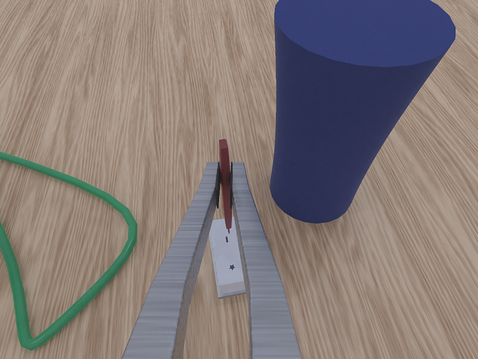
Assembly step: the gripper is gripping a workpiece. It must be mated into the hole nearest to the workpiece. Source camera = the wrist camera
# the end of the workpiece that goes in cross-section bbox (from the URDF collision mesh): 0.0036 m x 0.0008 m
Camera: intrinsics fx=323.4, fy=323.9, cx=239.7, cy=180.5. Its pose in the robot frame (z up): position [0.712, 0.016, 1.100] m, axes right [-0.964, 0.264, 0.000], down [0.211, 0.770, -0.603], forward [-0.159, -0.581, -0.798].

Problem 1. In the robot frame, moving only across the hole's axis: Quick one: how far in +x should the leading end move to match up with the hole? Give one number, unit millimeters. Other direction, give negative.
1.3

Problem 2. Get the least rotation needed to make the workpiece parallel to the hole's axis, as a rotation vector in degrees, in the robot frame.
[0, 0, 0]

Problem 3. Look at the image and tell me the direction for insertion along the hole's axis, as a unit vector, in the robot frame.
[0.00, 0.00, -1.00]

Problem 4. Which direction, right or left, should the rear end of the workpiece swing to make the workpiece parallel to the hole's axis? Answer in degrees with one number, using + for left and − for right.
0

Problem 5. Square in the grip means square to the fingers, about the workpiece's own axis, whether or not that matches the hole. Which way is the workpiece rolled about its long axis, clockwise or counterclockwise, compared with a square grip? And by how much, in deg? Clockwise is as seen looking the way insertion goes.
Unclear from this view: somewhere between 22 degrees clockwise and 22 degrees counterclockwise. A closer look or another angle would help.

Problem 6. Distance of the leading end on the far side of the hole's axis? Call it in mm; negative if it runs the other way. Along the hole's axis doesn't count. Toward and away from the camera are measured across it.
-0.2

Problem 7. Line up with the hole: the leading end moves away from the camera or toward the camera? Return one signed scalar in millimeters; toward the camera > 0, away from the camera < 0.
-0.2

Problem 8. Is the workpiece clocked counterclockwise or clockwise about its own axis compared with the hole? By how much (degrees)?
Unclear from this view: probably between 37 degrees clockwise and 7 degrees counterclockwise. I'd look again from closer, or from another side.

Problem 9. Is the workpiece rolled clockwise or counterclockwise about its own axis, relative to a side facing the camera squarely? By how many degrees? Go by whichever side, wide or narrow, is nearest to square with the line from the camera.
Unclear from this view: probably between 30 degrees clockwise and 14 degrees counterclockwise. I'd look again from closer, or from another side.
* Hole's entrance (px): (226, 239)
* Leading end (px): (228, 231)
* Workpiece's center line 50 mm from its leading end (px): (225, 179)
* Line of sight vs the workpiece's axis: 28 degrees
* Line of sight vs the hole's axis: 27 degrees
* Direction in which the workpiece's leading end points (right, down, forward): [0.00, 0.60, 0.80]
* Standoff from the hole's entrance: 10.8 mm
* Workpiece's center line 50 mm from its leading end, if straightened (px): (225, 179)
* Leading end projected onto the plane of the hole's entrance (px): (229, 239)
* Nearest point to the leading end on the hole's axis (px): (226, 230)
